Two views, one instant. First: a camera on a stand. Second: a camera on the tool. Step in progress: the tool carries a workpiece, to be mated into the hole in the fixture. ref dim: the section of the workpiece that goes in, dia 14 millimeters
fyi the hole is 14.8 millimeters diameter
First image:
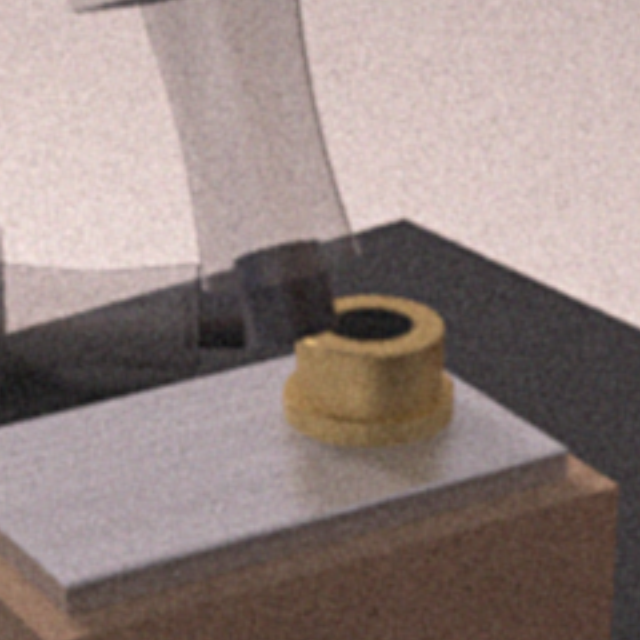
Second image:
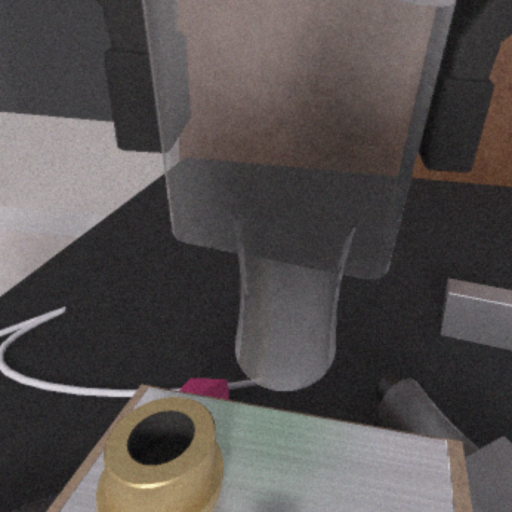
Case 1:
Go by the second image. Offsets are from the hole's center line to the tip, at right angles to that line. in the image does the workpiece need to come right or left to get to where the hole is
left

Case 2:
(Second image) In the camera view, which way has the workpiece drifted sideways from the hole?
To the right

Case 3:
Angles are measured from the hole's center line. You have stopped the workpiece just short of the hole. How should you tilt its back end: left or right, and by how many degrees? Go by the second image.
Right, 2°

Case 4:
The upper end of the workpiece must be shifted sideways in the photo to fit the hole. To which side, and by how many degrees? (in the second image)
Right, 2°

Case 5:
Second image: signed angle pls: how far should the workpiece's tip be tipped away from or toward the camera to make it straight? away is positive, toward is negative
-18°

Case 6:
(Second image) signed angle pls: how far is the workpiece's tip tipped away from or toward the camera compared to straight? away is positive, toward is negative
+18°

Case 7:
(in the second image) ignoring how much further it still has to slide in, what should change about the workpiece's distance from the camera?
make it closer

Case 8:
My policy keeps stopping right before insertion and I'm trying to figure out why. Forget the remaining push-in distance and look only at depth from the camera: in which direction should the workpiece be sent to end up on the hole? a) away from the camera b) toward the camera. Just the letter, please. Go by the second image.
b
